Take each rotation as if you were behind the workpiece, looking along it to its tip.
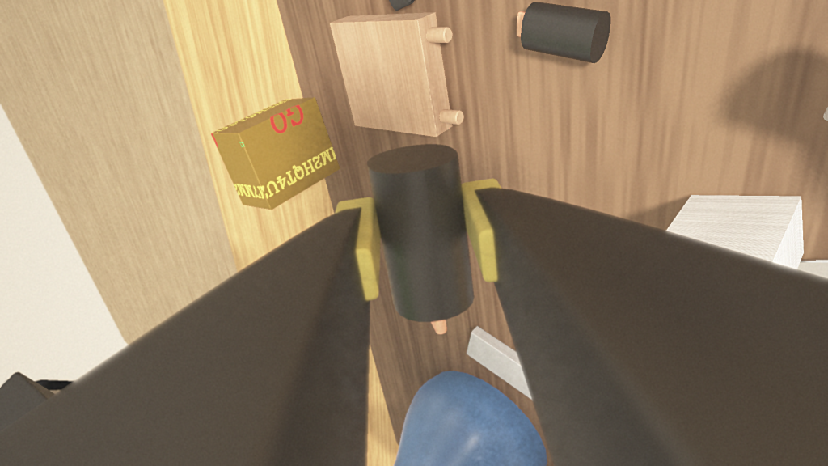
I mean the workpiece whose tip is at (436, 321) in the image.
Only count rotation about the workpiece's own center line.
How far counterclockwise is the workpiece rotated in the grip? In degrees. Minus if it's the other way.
11

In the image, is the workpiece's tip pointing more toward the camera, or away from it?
away
